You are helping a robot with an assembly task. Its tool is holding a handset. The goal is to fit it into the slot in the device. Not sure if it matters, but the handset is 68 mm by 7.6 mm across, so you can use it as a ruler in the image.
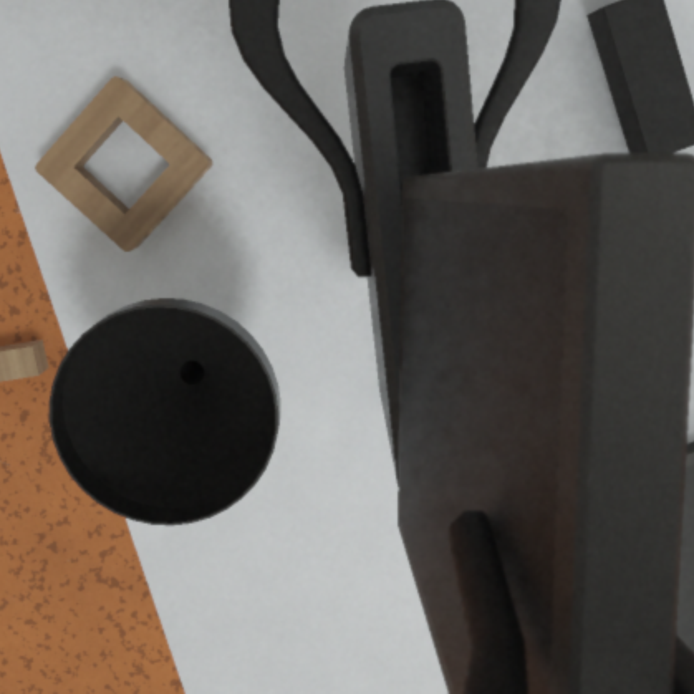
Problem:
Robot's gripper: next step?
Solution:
Swing the handset's rear end 2.4° left and 2.9° down in the image, pivoting on its tip. Roll it 6.9° counterclockwise, as seen from its rear end. Move the handset 2 mm right and 20 mm up in the image. Then slide it straight in.

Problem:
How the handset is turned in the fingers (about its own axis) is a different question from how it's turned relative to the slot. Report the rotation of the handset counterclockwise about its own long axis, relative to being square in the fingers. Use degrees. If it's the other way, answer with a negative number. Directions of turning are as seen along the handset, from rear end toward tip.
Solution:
-0.8
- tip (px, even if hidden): [419, 357]
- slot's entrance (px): [432, 251]
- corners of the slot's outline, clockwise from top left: [389, 65], [439, 59], [473, 424], [426, 429]
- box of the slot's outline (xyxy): [389, 59, 473, 429]
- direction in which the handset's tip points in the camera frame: [-0.04, -0.12, 0.99]
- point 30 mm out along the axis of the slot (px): [455, 275]

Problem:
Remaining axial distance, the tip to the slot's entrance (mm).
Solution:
Unclear when looking along the axis: roughly 0 to 8 mm. A side view would settle it.
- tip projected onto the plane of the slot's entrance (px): [418, 354]
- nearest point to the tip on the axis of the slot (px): [434, 252]
